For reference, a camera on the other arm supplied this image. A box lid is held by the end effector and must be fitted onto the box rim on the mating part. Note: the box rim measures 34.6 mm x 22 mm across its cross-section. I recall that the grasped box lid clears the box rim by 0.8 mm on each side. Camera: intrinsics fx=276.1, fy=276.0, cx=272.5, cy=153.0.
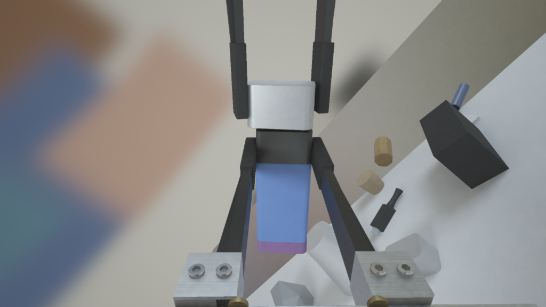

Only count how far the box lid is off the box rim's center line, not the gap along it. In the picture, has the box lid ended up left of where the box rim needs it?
Yes

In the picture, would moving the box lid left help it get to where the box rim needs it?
No

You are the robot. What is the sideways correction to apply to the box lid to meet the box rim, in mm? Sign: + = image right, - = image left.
+2 mm
